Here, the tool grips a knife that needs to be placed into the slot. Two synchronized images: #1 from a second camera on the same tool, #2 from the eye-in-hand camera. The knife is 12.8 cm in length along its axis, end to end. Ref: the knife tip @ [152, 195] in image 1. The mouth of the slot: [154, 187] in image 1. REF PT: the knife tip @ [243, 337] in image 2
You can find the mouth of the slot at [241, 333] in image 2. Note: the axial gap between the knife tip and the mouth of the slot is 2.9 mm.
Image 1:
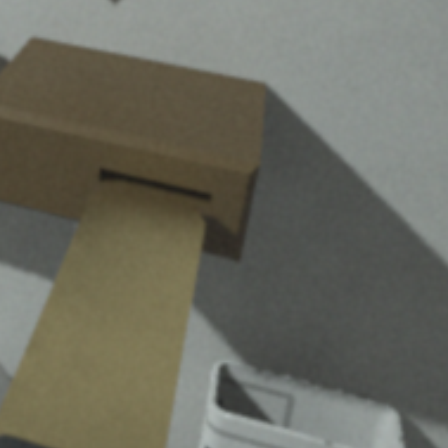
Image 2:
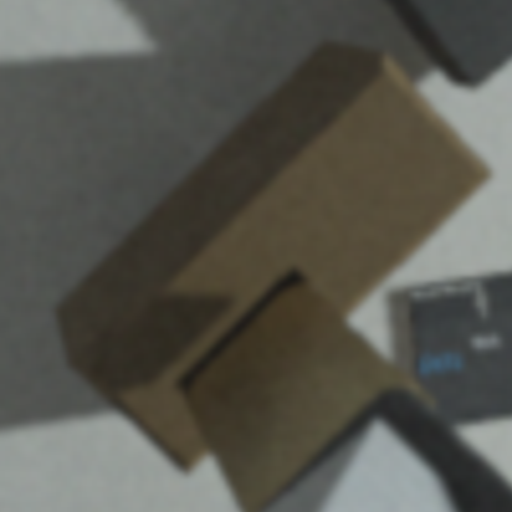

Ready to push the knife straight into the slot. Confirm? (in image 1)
Yes. It's lined up and straight, so slide it straight in.
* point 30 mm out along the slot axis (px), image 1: [129, 270]
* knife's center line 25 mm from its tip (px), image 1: [131, 263]
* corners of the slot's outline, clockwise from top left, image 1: [99, 167], [212, 193], [209, 208], [97, 181]
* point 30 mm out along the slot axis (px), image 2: [275, 379]
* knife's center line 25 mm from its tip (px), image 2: [272, 376]
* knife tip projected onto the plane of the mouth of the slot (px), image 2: [240, 333]
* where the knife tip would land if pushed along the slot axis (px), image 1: [154, 188]
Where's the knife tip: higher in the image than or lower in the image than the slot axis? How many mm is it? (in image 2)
0 mm
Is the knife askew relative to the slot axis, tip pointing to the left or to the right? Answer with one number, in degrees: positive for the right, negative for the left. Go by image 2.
0
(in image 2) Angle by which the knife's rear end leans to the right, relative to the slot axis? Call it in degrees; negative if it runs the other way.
0
